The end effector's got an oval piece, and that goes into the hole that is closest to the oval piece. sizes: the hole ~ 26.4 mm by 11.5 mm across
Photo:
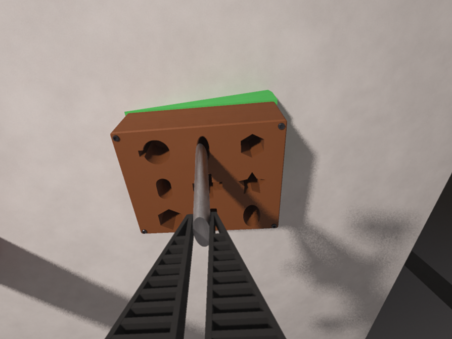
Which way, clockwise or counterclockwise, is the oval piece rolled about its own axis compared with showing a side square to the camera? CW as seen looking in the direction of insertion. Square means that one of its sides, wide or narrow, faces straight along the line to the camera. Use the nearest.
Counterclockwise
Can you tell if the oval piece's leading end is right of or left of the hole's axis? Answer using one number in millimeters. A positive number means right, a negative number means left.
-1.4
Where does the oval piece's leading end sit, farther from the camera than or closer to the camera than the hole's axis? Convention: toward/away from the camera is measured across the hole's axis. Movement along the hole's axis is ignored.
Farther
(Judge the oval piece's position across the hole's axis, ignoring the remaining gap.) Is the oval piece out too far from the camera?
Yes
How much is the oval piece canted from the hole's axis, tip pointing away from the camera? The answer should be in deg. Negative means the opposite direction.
1
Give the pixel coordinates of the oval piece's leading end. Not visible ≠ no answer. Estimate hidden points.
(201, 155)
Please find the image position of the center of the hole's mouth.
(203, 149)
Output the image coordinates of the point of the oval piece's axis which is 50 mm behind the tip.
(201, 183)
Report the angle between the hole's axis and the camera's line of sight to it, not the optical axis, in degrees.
27 deg
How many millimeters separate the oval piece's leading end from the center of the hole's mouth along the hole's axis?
0.4 mm
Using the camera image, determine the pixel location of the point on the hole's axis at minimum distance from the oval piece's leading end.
(203, 149)
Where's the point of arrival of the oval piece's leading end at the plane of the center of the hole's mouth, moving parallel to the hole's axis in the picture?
(201, 155)
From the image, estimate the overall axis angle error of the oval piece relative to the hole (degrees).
3 deg
